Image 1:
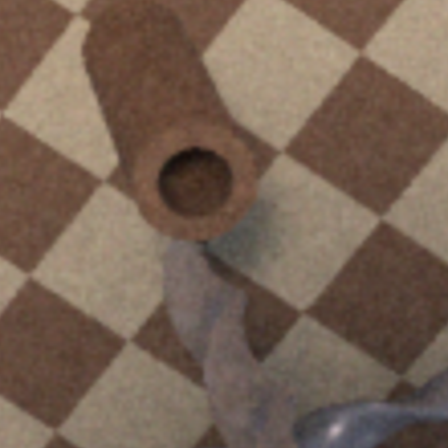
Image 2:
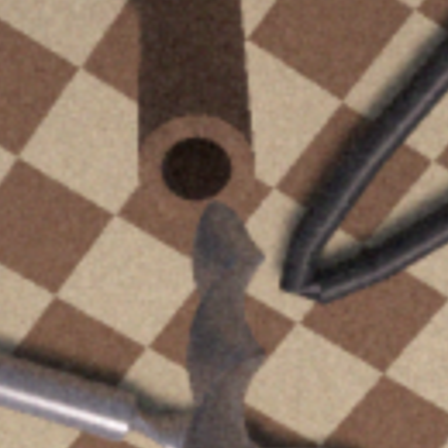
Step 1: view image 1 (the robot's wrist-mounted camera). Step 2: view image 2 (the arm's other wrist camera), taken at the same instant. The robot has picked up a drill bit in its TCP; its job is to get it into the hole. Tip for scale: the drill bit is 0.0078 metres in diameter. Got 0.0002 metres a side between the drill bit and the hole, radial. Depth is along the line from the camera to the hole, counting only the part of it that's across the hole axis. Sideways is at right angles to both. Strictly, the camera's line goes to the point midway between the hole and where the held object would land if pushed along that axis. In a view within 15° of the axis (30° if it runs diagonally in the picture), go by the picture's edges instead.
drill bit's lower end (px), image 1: (191, 270)
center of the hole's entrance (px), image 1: (195, 183)
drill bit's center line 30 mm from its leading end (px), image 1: (259, 416)
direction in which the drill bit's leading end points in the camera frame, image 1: [0.00, -0.31, 0.95]
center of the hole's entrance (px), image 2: (196, 169)
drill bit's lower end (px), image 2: (229, 229)
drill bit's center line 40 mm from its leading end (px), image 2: (224, 437)
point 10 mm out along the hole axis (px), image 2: (197, 212)
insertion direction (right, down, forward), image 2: [-0.04, -0.62, 0.79]
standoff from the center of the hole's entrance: 18.0 mm
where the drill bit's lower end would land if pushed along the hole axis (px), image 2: (224, 150)
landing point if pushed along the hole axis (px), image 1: (164, 203)

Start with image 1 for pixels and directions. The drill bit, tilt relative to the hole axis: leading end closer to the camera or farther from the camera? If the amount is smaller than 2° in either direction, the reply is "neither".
closer

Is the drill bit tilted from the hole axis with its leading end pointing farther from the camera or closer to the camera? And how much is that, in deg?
closer, 3°

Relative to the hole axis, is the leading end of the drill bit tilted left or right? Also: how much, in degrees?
left, 1°

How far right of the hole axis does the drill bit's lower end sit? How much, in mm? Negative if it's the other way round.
-3.9

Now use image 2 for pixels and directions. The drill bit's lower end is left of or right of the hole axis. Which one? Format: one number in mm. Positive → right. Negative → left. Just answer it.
3.3

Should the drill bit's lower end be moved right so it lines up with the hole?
no
